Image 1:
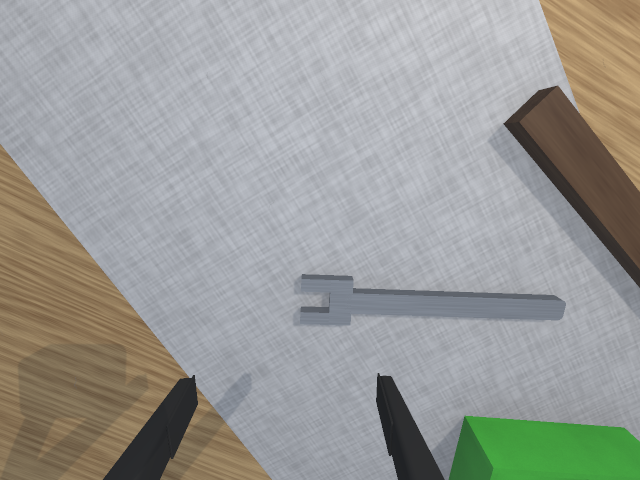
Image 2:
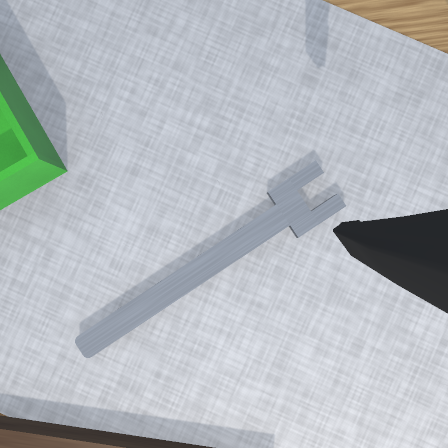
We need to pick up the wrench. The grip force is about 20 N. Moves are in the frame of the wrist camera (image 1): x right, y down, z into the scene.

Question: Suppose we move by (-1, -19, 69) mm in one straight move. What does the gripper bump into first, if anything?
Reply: Nothing
